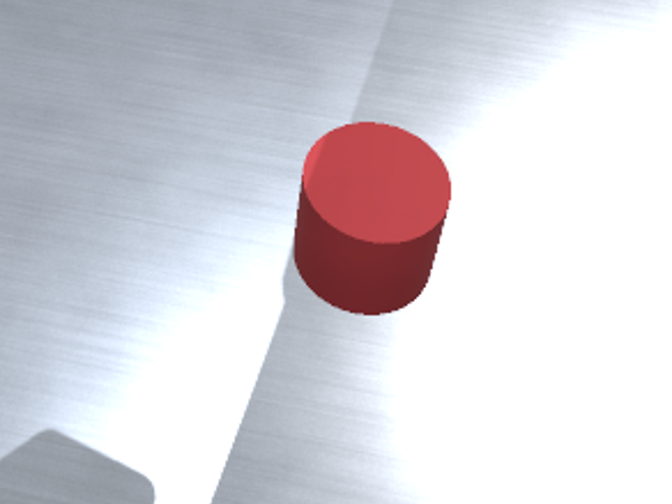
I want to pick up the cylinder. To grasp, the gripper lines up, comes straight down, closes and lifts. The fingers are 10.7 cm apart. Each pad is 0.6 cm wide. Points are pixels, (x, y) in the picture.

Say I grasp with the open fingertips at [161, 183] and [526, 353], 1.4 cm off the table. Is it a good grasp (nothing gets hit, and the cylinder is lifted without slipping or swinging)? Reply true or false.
false
